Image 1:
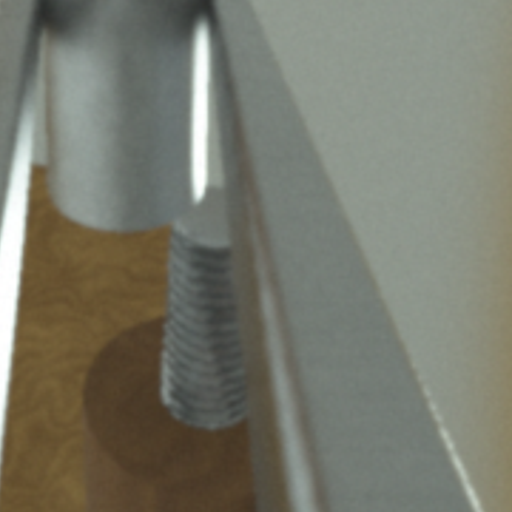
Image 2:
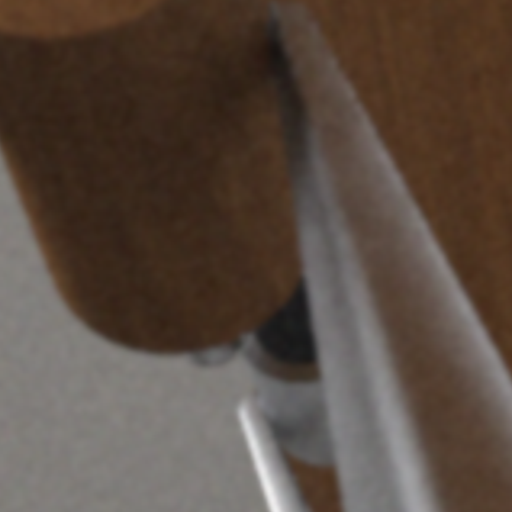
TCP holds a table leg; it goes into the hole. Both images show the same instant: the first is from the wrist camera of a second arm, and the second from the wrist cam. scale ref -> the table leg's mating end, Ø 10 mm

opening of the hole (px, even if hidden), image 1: [125, 182]
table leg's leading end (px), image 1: [220, 213]
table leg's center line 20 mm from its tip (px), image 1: [208, 370]
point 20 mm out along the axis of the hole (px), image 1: [125, 344]
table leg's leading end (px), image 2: [210, 326]
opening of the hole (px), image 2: [299, 318]
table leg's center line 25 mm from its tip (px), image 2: [174, 217]
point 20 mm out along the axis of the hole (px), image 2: [274, 235]
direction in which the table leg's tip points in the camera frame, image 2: [0.19, 0.63, 0.75]
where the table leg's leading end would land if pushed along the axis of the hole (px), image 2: [217, 343]
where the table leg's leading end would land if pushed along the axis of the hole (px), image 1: [221, 174]
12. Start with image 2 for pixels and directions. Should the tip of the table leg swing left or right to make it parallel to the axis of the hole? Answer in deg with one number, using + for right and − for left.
+2.0
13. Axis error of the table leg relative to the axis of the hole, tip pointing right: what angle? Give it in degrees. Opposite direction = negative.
-2.0
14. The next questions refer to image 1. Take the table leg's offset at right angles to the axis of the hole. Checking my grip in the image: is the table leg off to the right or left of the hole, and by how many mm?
Right, 9.5 mm
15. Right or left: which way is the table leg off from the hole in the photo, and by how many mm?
Right, 9.5 mm
